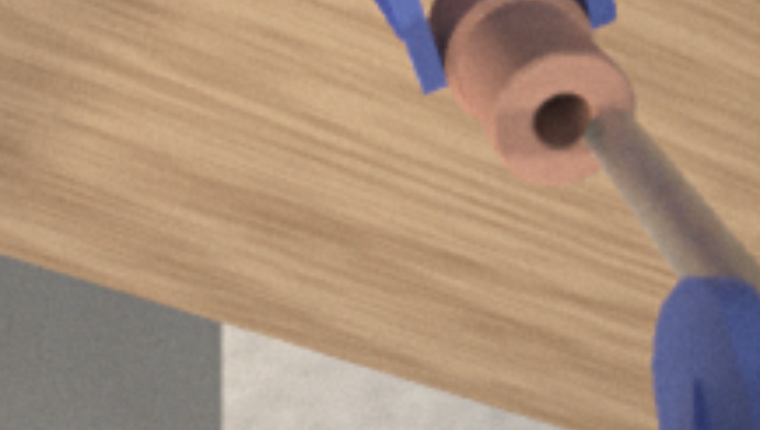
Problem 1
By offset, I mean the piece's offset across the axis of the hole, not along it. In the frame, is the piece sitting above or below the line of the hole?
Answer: Below
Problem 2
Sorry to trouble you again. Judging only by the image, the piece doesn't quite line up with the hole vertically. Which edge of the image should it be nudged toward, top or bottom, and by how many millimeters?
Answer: Top, 0.8 mm
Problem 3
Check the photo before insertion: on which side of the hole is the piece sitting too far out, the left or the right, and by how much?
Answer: The right, 4.8 mm
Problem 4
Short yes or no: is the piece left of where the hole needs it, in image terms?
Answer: No
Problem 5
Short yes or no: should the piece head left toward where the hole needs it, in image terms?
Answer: Yes
